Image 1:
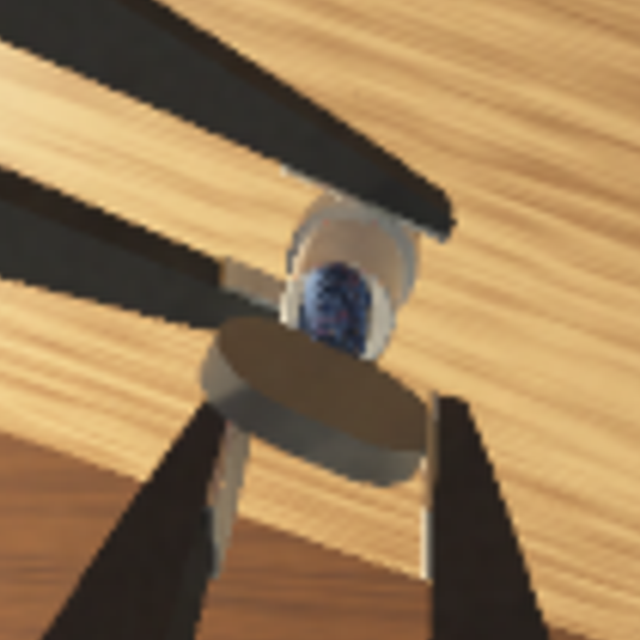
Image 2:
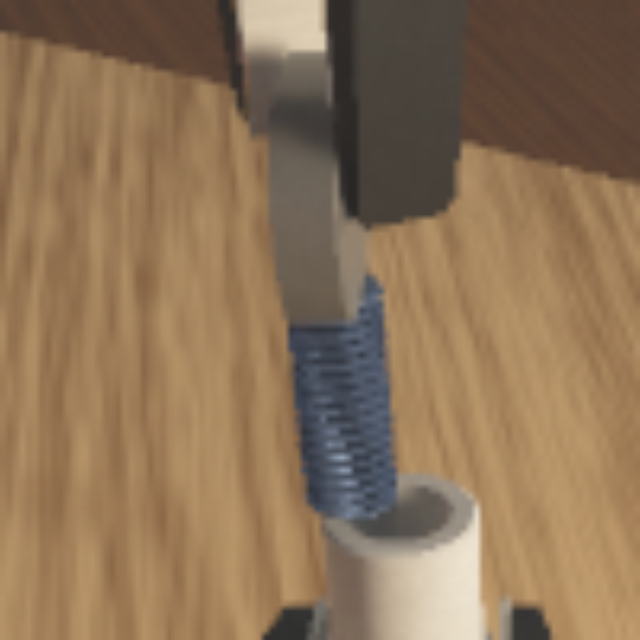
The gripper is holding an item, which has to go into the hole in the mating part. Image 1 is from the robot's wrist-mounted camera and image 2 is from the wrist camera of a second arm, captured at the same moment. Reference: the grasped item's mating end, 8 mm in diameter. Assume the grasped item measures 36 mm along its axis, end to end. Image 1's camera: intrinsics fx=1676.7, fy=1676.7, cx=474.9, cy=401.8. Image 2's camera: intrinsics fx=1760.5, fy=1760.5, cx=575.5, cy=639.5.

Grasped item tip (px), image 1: [337, 293]
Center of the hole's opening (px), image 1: [337, 317]
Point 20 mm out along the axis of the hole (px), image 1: [316, 393]
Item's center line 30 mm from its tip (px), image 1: [316, 413]
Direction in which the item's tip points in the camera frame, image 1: [0.00, -0.46, 0.89]
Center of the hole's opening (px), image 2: [400, 512]
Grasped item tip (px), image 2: [351, 497]
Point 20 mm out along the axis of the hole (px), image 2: [388, 301]
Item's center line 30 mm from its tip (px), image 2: [320, 152]
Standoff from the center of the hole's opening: 2.5 mm
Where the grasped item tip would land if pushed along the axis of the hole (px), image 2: [353, 522]
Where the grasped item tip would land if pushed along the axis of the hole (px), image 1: [340, 284]

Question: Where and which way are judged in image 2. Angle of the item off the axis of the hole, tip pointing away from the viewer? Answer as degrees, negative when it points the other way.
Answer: -2

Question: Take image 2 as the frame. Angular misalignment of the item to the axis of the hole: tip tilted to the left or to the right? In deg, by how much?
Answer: Right, 1°

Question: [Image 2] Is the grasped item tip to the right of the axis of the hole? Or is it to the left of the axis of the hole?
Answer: Left

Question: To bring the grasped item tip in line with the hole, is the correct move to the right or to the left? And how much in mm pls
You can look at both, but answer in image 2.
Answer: Right, 4.0 mm

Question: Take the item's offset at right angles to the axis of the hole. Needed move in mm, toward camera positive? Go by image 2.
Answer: -1.1 mm

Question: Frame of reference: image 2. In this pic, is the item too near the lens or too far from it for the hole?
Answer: Too near
